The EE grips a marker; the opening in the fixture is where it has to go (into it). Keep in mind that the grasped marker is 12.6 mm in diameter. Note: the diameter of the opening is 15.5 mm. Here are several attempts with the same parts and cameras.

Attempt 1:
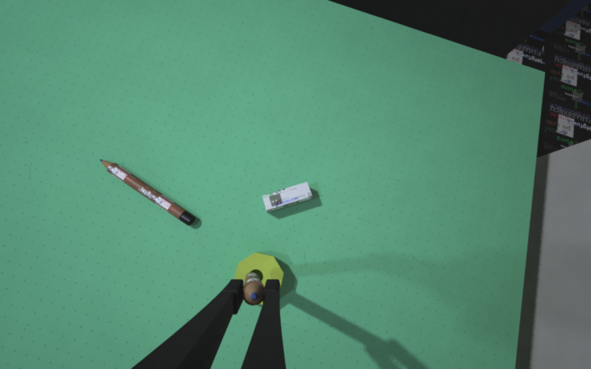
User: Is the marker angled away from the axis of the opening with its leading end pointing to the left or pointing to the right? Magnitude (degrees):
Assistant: left, 5 degrees
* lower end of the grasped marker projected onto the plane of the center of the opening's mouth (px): [254, 275]
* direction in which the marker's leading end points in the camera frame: [-0.16, 0.26, 0.95]

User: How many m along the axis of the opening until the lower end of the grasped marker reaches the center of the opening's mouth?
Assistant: Can't tell exactly when looking along the axis: roughly 0.0230 to 0.0550 m. A look from the side would help.

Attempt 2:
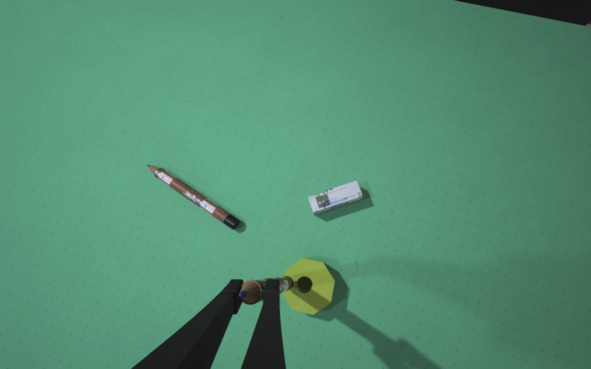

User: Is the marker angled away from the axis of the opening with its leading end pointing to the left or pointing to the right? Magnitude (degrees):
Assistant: right, 5 degrees
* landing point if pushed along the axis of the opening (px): [288, 281]
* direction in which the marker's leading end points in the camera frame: [0.15, 0.29, 0.94]

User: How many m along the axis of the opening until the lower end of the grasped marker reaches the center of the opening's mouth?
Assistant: Can't tell exactly when looking along the axis: roughly 0.0050 to 0.0340 m. A look from the side would help.

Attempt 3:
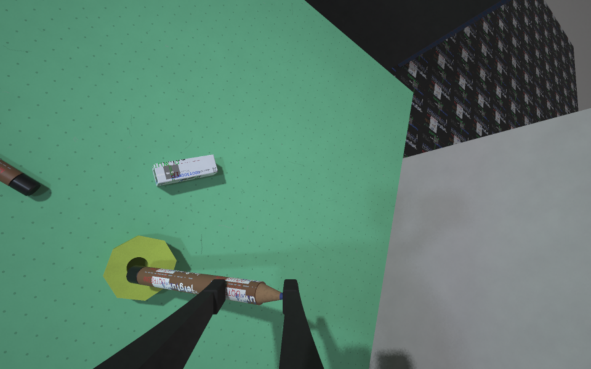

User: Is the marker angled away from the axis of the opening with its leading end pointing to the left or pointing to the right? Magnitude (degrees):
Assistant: left, 32 degrees
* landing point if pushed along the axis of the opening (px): [133, 270]
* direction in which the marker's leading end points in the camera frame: [-0.89, 0.05, 0.44]

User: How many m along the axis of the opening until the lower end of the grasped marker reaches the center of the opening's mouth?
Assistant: Can't tell exactly when looking along the axis: roughly 0.0130 to 0.0410 m. A look from the side would help.

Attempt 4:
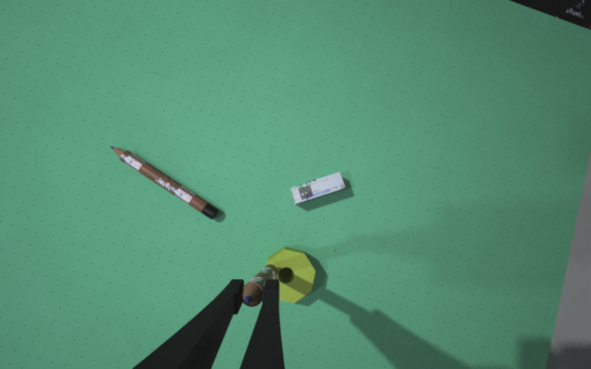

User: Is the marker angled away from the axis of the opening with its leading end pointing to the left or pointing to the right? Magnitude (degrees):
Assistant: right, 4 degrees
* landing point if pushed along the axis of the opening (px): [270, 268]
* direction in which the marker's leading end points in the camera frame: [0.00, 0.20, 0.98]

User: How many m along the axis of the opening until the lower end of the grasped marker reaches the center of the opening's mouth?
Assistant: Can't tell exactly when looking along the axis: roughly 0.0050 to 0.0340 m. A look from the side would help.

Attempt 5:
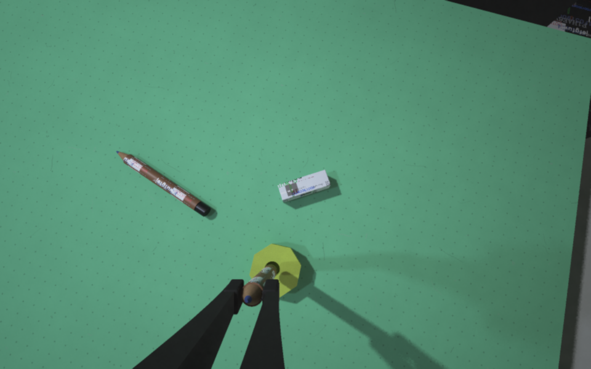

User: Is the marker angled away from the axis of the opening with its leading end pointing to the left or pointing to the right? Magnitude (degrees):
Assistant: 0 degrees
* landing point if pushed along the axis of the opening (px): [272, 269]
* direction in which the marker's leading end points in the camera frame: [0.00, 0.20, 0.98]

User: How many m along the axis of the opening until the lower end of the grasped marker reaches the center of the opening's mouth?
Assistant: Can't tell exactly when looking along the axis: roughly 0.0100 to 0.0400 m. A look from the side would help.

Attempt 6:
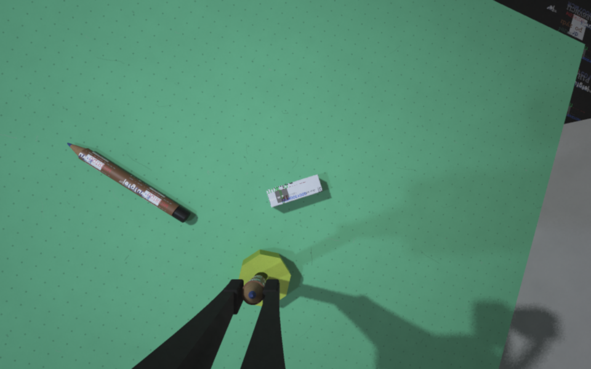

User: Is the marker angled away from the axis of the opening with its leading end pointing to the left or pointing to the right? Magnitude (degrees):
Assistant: right, 1 degree
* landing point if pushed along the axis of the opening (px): [258, 278]
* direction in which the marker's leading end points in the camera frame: [-0.10, 0.28, 0.95]

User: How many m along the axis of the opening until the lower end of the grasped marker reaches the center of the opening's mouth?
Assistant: Can't tell exactly from this far: roughly 0.0030 to 0.0330 m. A closer look would settle it.

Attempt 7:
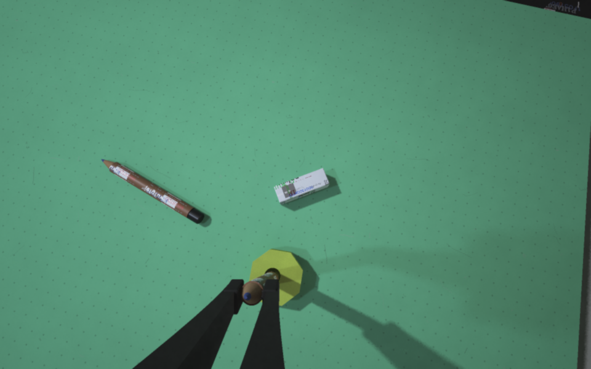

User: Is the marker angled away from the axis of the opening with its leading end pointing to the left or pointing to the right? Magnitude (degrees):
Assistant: right, 1 degree
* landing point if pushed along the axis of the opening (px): [273, 277]
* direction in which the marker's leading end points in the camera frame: [0.02, 0.26, 0.97]

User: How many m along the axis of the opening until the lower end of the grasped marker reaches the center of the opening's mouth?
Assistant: Can't tell exactly when looking along the axis: roughly 0.0000 to 0.0240 m. A look from the side would help.
